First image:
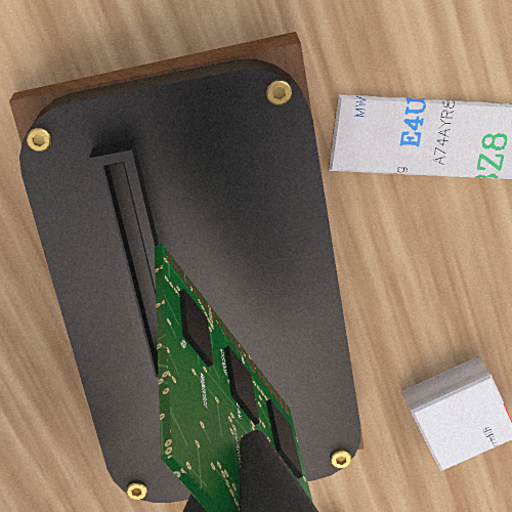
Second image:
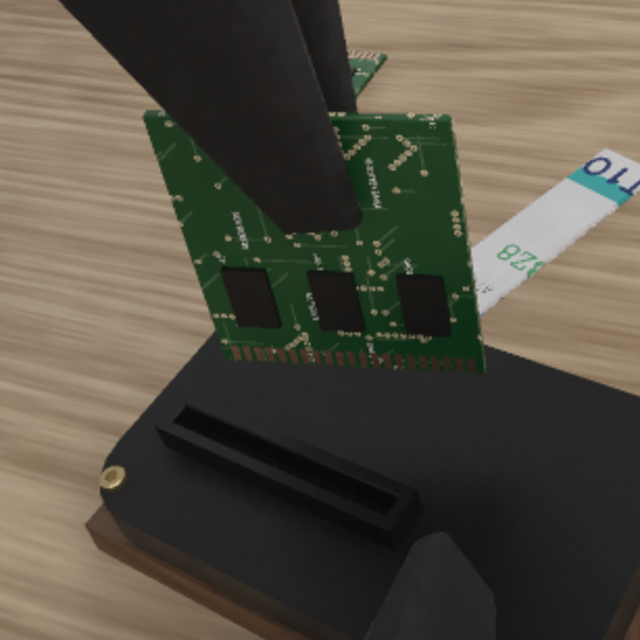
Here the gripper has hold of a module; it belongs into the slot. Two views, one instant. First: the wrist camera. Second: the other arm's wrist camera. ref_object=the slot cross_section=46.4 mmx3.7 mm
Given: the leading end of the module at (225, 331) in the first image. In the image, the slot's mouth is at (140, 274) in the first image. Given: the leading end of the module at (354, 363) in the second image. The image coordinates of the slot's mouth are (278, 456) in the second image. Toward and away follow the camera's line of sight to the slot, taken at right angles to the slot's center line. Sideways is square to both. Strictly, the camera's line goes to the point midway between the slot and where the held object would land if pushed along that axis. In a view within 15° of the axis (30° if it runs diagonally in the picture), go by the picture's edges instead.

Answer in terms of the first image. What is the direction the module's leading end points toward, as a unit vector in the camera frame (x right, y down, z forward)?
[-0.04, -0.42, 0.91]
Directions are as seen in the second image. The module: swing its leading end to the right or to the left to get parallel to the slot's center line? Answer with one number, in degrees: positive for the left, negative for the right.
-4
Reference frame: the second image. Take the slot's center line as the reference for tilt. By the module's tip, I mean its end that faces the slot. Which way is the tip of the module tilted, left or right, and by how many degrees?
Left, 4 degrees
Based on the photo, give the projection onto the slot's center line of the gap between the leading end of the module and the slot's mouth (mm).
11 mm
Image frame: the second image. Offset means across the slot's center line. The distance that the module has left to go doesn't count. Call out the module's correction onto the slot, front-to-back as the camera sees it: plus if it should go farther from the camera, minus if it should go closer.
-2 mm
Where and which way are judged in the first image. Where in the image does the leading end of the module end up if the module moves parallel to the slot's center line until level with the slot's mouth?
(223, 301)
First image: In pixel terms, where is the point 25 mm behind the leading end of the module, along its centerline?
(239, 420)
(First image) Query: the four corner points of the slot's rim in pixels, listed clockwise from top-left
(103, 167), (122, 163), (173, 372), (156, 375)
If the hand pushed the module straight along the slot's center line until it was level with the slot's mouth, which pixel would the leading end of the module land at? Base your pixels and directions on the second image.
(369, 406)
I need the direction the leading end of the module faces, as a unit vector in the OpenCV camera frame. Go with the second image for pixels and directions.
[0.10, 0.78, 0.62]
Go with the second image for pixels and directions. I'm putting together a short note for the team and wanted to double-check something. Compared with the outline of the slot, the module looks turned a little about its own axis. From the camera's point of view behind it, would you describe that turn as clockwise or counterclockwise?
Counterclockwise
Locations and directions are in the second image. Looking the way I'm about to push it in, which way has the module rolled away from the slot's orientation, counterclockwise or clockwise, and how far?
Counterclockwise, 22°.
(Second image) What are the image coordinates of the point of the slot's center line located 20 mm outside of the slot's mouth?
(243, 380)
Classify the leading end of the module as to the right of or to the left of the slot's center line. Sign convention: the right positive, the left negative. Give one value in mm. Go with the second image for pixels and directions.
+17
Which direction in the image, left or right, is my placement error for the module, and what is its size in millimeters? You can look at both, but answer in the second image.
Right, 17 mm
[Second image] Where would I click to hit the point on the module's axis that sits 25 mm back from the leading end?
(328, 257)
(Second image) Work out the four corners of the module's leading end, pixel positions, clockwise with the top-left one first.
(230, 353), (484, 367), (483, 374), (227, 360)
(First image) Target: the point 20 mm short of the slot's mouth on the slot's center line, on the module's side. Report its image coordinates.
(133, 327)
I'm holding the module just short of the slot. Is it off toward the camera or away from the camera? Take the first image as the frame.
It's off away from the camera.
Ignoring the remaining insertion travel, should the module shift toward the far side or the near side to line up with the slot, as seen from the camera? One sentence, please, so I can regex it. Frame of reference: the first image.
It should shift toward the near side.
